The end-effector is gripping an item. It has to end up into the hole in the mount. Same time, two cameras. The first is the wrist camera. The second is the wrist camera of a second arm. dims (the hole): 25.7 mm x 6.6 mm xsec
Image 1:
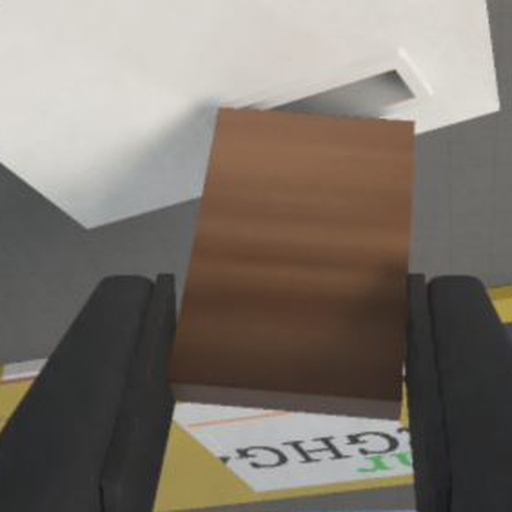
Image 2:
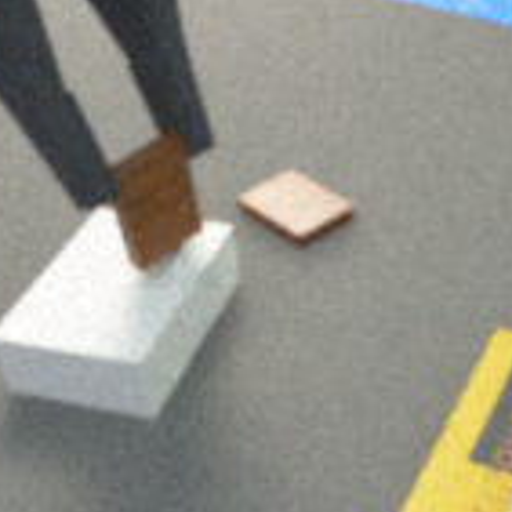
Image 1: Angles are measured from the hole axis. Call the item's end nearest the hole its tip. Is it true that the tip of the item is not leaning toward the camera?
No
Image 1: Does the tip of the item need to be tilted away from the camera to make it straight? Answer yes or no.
yes
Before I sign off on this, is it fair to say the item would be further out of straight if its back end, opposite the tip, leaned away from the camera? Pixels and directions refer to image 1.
Yes
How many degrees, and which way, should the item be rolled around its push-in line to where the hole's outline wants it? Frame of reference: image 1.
27° counterclockwise.
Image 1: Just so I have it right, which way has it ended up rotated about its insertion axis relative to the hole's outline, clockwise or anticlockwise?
Clockwise
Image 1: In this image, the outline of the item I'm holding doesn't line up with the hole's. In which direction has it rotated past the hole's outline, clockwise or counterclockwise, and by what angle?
Clockwise, 27°.
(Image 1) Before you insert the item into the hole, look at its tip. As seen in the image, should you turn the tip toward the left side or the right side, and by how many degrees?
The left side, 5 degrees
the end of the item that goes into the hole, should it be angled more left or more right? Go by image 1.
left
